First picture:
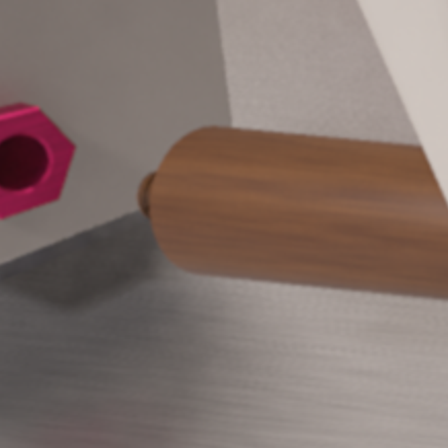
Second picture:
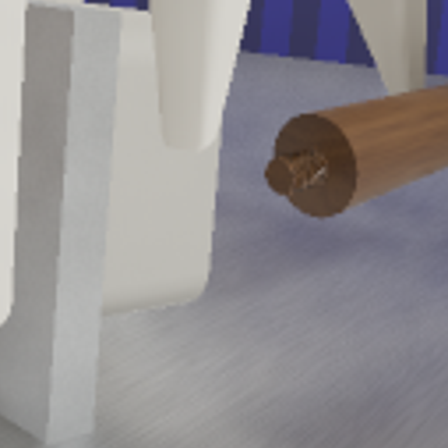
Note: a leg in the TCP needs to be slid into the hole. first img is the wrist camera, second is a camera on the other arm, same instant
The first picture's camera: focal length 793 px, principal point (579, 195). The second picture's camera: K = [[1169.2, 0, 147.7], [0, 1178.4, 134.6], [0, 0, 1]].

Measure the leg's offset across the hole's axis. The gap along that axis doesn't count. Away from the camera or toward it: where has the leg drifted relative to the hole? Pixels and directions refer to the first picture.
Away from it
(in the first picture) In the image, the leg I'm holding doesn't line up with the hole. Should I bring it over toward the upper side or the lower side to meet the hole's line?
lower
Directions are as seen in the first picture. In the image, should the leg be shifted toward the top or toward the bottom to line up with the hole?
Toward the bottom
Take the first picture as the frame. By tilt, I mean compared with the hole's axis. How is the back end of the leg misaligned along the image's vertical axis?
Tilted up
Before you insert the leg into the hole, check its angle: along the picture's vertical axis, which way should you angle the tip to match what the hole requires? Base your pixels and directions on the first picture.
Up
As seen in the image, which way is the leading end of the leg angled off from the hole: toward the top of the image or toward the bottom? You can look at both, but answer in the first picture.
bottom
